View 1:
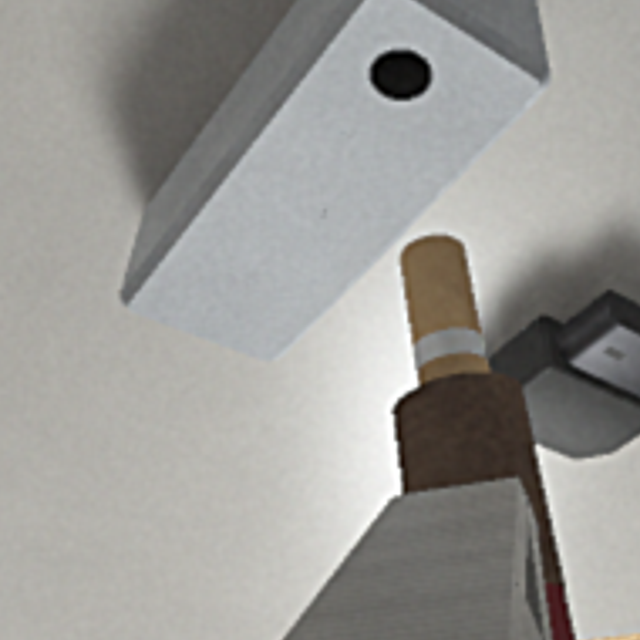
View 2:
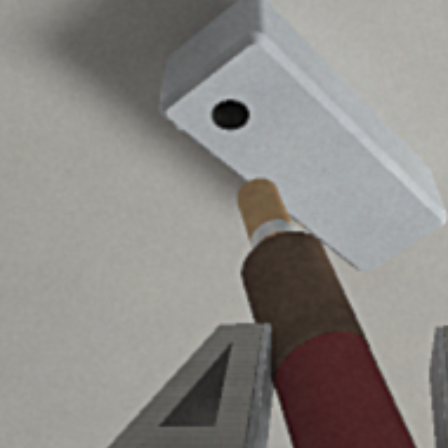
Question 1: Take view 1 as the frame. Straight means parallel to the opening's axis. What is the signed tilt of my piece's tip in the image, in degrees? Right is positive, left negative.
-7°
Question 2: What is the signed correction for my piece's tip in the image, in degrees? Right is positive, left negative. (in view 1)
7°
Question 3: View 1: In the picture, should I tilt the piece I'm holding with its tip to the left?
No
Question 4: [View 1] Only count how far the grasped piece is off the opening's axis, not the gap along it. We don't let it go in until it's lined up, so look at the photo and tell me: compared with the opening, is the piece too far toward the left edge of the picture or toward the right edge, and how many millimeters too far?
Toward the right edge, 3 mm
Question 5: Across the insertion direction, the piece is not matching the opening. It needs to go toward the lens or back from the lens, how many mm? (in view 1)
Toward the lens, 3 mm.
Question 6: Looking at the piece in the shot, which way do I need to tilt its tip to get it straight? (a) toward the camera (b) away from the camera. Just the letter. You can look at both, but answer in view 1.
b
